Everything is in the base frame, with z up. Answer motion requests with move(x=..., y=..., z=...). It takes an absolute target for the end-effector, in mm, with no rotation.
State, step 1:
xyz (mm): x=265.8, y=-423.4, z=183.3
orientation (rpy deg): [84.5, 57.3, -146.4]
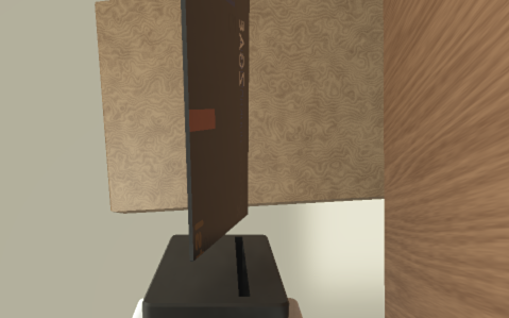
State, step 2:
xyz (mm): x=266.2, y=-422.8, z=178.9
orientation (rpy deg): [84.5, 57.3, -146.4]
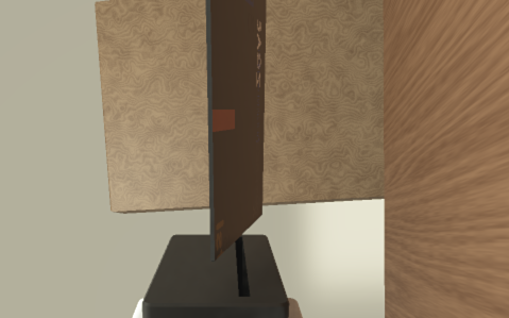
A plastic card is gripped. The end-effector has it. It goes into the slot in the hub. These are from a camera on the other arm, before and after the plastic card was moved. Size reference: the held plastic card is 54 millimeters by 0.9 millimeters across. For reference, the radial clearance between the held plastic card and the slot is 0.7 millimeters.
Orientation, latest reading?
[84.5, 57.3, -146.4]
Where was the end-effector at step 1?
x=265.8, y=-423.4, z=183.3
